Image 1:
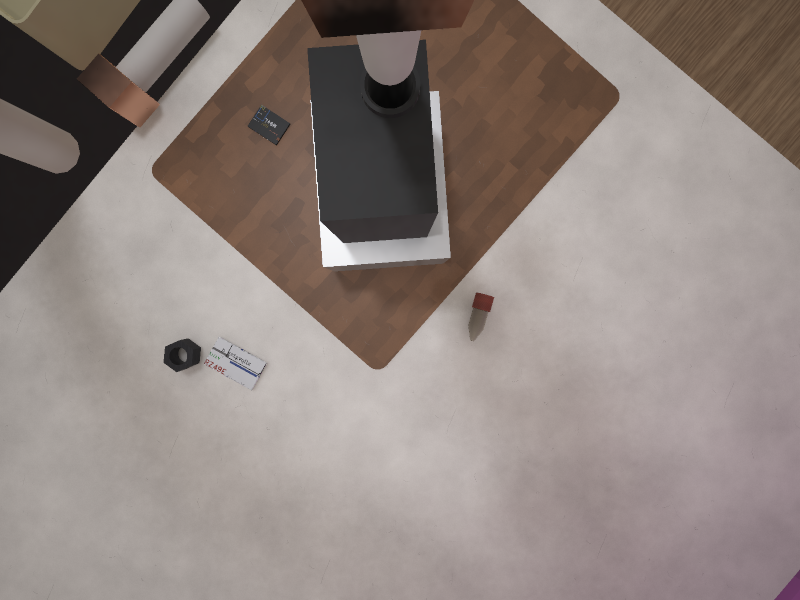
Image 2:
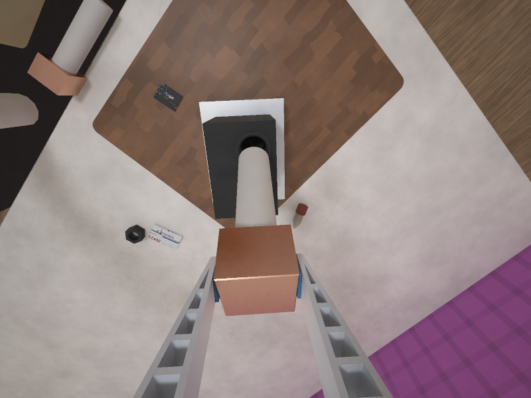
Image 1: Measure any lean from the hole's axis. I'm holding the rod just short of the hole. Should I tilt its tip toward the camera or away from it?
Toward the camera.
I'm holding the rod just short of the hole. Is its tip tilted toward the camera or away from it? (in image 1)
Away from the camera.
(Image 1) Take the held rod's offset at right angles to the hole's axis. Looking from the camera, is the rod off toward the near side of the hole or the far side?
Near side
